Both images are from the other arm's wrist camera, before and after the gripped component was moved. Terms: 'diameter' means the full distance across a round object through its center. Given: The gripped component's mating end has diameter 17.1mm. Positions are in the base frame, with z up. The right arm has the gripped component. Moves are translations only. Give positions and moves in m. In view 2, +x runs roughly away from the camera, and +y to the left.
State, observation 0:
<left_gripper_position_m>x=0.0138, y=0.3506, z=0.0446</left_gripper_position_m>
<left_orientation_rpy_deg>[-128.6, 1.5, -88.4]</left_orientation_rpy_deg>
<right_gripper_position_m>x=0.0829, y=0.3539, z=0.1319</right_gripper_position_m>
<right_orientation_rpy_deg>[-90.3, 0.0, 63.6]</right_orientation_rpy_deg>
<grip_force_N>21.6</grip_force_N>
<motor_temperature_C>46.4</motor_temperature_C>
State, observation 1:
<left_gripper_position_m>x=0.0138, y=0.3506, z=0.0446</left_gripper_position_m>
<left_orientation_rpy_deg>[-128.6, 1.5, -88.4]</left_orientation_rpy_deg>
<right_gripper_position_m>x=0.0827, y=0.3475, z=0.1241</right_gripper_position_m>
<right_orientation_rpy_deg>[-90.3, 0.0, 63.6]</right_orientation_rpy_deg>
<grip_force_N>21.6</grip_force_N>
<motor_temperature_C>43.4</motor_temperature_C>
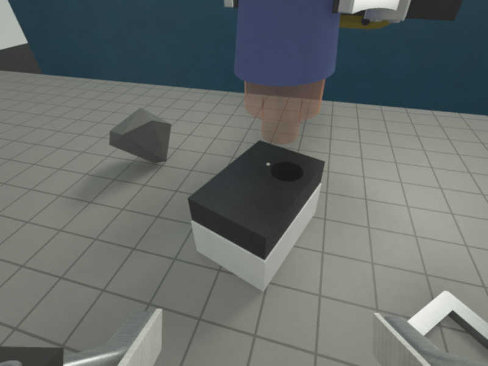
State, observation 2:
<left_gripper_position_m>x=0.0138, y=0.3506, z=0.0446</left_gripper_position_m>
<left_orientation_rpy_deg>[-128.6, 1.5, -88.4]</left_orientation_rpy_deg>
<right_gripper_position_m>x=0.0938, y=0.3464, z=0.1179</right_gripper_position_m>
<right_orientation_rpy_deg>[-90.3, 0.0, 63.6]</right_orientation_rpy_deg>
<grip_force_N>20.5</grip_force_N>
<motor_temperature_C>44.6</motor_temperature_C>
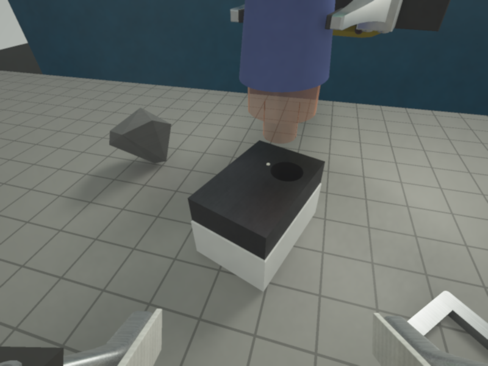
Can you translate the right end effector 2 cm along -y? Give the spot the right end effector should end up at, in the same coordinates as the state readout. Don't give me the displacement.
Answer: x=0.0938, y=0.3264, z=0.1179
